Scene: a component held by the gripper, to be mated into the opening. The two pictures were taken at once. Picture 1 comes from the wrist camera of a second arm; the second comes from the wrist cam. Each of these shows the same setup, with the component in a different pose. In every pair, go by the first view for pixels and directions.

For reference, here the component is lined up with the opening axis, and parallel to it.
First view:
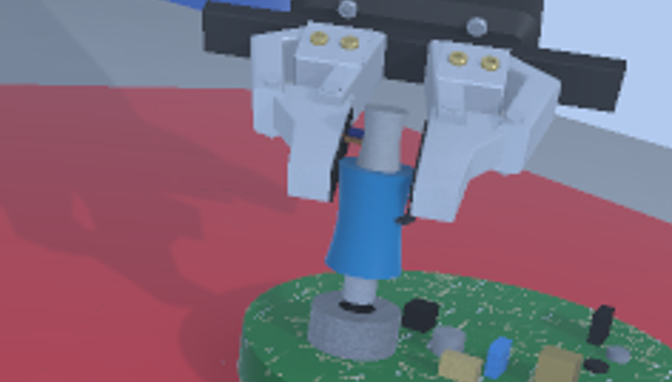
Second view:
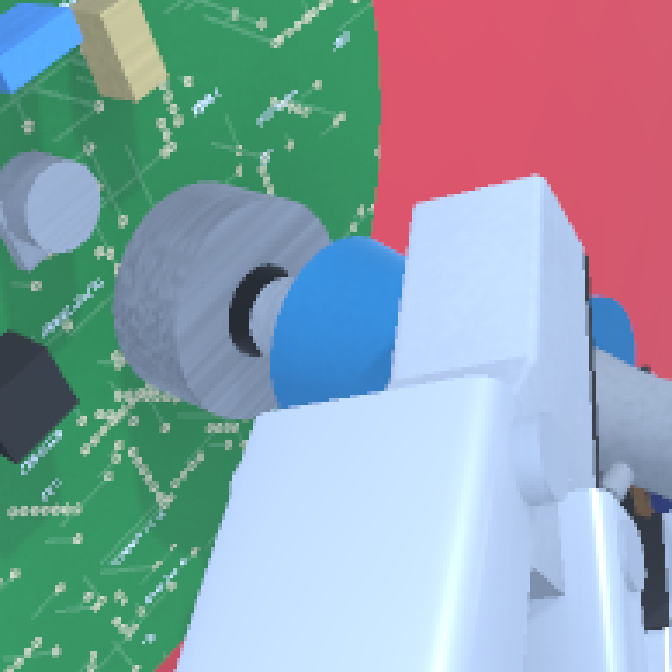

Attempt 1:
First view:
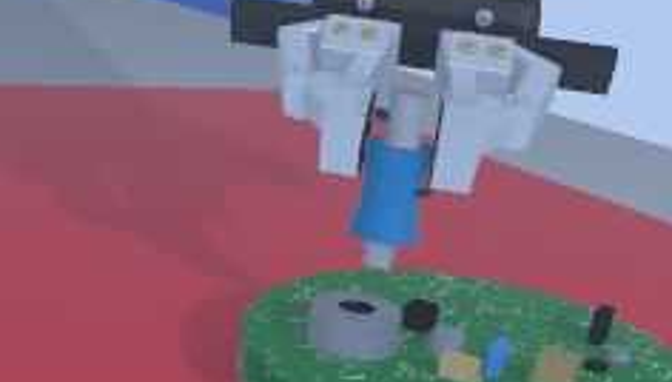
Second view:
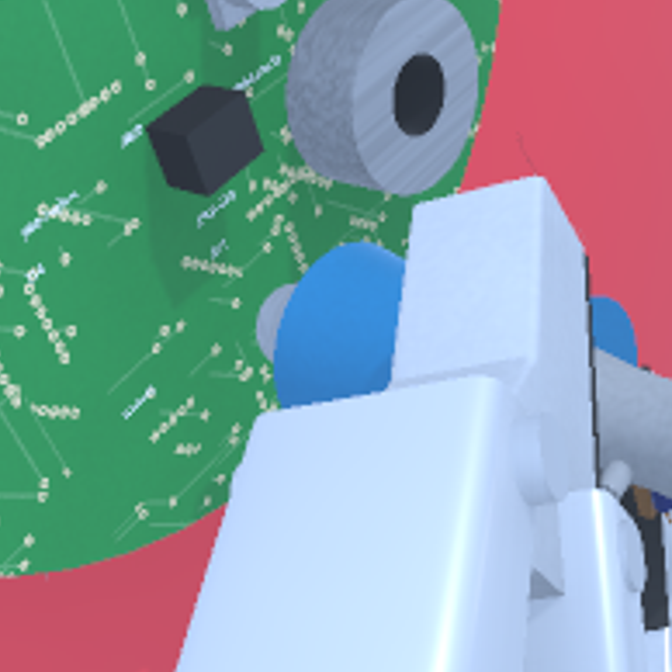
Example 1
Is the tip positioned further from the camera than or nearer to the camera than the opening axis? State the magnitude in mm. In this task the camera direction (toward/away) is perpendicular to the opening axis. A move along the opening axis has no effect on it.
29.7 mm further
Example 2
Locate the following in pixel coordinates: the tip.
(377, 264)
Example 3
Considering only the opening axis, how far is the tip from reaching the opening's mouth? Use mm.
2.3 mm

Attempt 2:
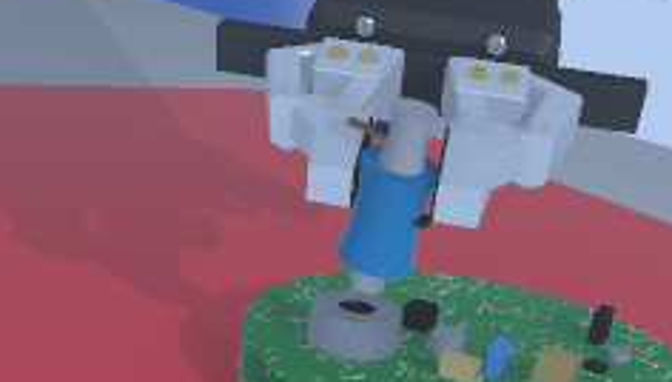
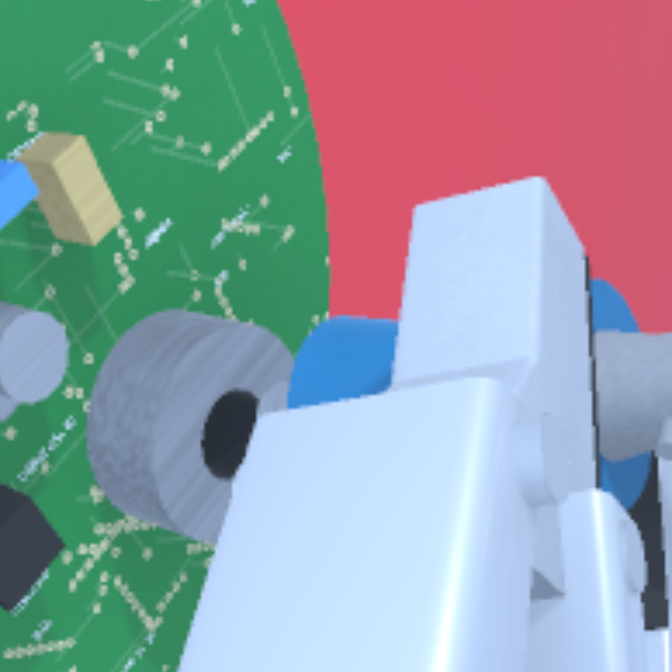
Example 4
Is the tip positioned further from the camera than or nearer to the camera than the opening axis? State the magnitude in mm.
1.8 mm nearer
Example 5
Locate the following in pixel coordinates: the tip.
(367, 285)
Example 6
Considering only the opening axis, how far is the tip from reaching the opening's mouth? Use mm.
6.3 mm
